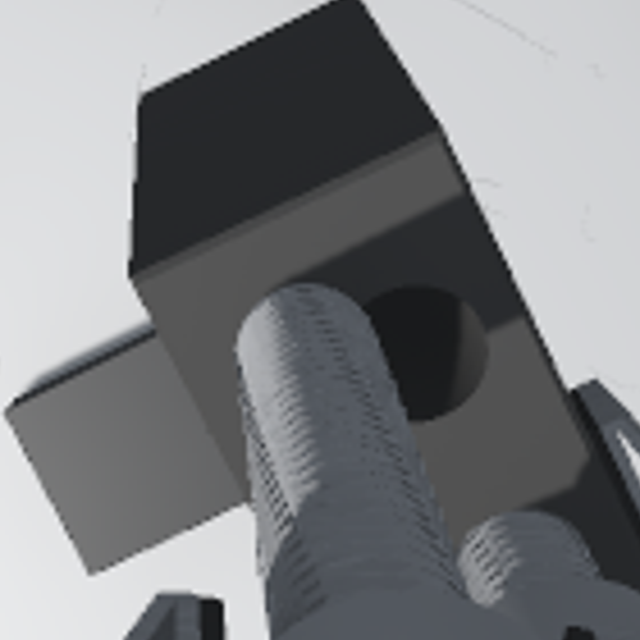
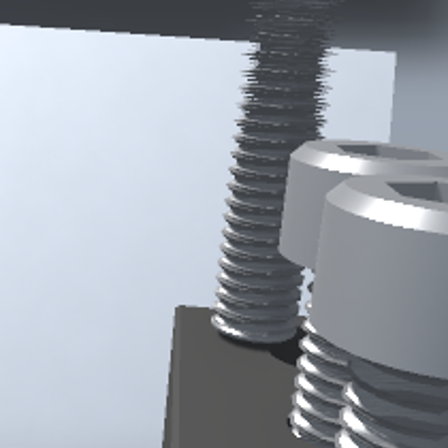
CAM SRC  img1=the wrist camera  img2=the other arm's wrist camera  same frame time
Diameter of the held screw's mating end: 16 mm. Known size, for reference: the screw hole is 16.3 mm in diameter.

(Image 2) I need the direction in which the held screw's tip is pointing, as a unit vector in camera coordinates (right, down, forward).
[-0.08, 0.96, 0.27]

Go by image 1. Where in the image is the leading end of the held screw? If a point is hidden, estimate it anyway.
(305, 349)

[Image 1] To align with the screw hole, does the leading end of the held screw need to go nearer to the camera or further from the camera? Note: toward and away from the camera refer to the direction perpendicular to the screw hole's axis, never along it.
further

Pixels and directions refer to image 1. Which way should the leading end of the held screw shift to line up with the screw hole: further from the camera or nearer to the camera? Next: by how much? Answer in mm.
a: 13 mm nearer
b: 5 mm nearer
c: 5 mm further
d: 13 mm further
c

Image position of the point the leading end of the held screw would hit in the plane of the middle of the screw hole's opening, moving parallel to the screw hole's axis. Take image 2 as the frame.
(252, 336)

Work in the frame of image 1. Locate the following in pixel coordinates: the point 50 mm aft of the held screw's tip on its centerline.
(352, 543)

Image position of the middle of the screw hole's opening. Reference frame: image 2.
(314, 353)

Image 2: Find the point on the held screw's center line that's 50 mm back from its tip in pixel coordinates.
(290, 46)

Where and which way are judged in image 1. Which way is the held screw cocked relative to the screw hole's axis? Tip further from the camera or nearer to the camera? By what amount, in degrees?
0 degrees

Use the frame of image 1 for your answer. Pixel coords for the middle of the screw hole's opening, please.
(414, 354)

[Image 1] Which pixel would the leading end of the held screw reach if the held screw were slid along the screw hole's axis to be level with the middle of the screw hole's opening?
(304, 344)

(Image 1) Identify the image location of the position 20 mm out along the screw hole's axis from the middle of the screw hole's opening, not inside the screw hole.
(439, 422)

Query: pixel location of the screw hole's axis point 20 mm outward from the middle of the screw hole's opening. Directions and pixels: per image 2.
(330, 243)

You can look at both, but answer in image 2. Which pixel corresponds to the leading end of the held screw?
(253, 328)

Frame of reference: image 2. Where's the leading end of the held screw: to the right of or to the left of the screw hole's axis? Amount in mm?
left, 11 mm

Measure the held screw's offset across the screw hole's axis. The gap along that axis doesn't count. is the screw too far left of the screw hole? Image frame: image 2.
yes

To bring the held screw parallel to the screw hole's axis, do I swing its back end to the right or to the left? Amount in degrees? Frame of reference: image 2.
left, 1 degree
